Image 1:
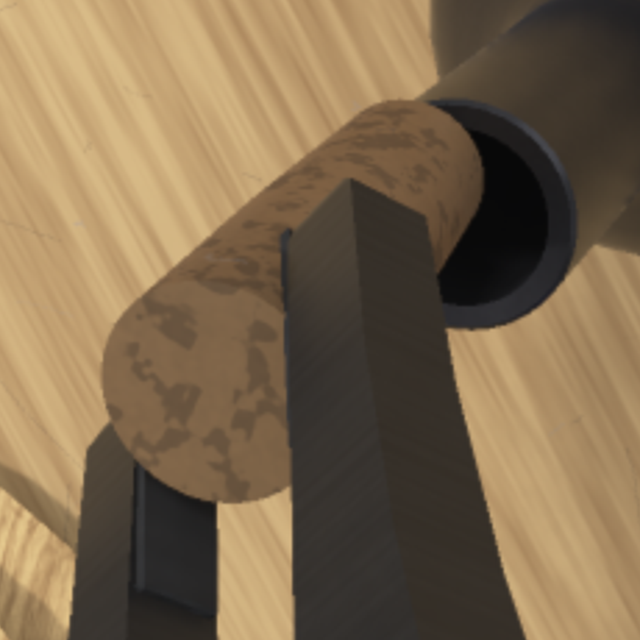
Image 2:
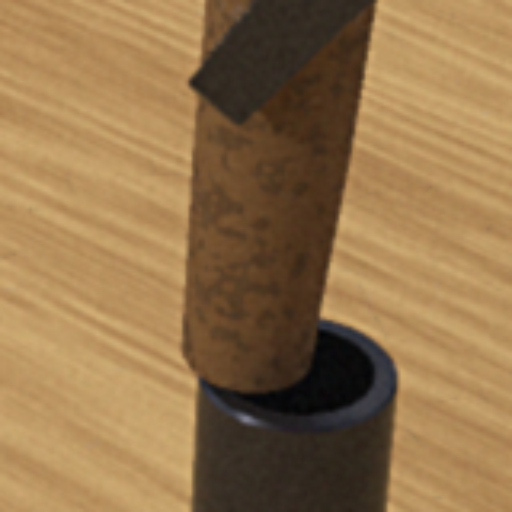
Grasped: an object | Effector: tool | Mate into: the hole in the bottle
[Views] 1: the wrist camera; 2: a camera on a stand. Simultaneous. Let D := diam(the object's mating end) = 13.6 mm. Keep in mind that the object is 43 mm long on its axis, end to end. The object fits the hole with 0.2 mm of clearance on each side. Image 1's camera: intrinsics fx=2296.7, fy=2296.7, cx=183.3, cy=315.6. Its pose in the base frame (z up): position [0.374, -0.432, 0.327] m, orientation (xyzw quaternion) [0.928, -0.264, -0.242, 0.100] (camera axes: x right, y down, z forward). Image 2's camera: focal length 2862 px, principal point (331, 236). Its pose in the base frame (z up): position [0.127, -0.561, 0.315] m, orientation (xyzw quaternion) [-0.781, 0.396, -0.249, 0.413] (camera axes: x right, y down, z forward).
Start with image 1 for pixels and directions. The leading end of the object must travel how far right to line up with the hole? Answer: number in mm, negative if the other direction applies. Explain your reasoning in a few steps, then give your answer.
Tip at (406, 174), hole at (457, 217)
Gap along the axis ≈ 0.5 mm
Pushed straight in, it lands at (409, 172)
Its miss has a component of 50.6 px left
Scale that way ≈ 12.74 px/mm
Offset = 50.6 / 12.74 = 4.0 mm
So: 4.0
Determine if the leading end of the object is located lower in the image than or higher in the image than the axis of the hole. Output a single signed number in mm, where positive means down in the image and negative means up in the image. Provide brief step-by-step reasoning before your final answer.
Tip at (406, 174), hole at (457, 217)
Gap along the axis ≈ 0.5 mm
Pushed straight in, it lands at (409, 172)
Its miss has a component of 38.8 px up in the image
Scale that way ≈ 12.66 px/mm
Offset = 38.8 / 12.66 = 3.1 mm
So: -3.1
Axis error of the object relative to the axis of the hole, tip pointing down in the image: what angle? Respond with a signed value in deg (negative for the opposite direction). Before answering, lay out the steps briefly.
Tip at (406, 174)
30 mm back along its center line: (280, 317)
If it were straight, that would be at (260, 295)
The difference has a component of 19.7 px down in the image
At about 14.63 px/mm, that's 19.7 / 14.63 = 1.3 mm
Its back end leans asin(1.3 / 30) = 2° that way, so its tip points up in the image
So: -2
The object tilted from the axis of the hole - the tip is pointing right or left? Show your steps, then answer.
Tip at (406, 174)
30 mm back along its center line: (280, 317)
If it were straight, that would be at (260, 295)
The difference has a component of 19.2 px right
At about 14.62 px/mm, that's 19.2 / 14.62 = 1.3 mm
Its back end leans asin(1.3 / 30) = 2° that way, so its tip points left
So: Left
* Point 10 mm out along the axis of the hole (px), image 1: (416, 256)
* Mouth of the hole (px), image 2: (298, 369)
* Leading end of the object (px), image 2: (246, 352)
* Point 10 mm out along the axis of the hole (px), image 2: (304, 277)
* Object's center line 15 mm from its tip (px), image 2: (263, 215)
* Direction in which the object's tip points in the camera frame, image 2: [-0.12, 0.82, 0.55]
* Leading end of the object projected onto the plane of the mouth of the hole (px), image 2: (246, 357)
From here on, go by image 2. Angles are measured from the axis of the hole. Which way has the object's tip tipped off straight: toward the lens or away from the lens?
Away from the lens, by 2°.
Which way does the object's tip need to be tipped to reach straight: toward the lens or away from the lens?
Toward the lens, by 2°.
